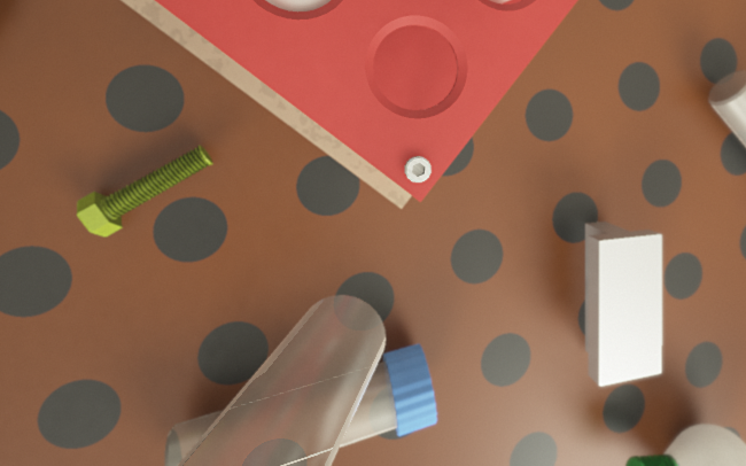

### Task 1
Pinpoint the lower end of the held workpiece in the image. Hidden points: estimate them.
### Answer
(343, 334)

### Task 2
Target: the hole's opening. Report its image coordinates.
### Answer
(418, 67)

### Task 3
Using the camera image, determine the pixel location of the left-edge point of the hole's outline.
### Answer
(373, 66)

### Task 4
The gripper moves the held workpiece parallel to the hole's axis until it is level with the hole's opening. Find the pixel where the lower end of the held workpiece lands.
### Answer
(340, 313)

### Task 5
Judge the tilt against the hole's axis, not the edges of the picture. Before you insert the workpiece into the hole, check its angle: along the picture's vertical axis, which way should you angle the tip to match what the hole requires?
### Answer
Down

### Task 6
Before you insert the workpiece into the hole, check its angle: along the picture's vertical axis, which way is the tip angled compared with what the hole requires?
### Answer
Up

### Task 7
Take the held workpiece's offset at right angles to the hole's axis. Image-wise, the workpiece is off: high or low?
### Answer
Low

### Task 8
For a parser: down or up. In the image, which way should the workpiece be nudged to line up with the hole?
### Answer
up

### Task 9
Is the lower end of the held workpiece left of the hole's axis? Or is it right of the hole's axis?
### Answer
Left

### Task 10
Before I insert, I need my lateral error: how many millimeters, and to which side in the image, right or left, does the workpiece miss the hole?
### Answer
17 mm, left

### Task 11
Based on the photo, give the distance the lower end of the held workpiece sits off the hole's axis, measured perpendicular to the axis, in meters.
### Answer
0.057 m
